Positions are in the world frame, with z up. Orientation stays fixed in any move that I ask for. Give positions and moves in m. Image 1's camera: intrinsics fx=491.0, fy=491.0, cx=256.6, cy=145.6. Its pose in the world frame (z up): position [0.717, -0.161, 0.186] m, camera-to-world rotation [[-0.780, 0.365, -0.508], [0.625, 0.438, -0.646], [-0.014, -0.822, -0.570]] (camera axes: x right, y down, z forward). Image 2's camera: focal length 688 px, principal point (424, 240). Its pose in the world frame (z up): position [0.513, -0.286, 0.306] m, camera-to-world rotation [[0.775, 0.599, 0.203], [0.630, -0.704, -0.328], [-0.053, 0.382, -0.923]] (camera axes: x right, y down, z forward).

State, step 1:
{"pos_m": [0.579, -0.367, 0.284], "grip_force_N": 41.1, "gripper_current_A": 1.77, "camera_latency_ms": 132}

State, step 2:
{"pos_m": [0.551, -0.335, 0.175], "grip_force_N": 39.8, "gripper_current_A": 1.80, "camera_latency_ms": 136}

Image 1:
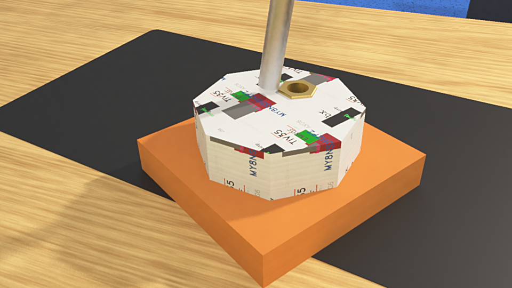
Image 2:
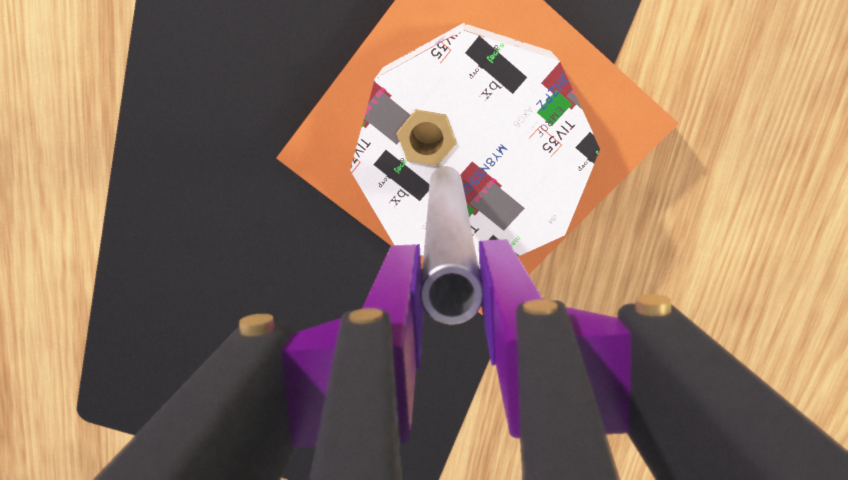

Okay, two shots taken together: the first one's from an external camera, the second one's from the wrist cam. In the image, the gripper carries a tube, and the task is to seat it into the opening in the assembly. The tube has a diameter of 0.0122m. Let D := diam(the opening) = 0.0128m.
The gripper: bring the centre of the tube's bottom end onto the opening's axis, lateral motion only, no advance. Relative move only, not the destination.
[-0.016, 0.007, 0.000]

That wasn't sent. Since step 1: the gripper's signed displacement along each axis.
[-0.028, 0.032, -0.109]
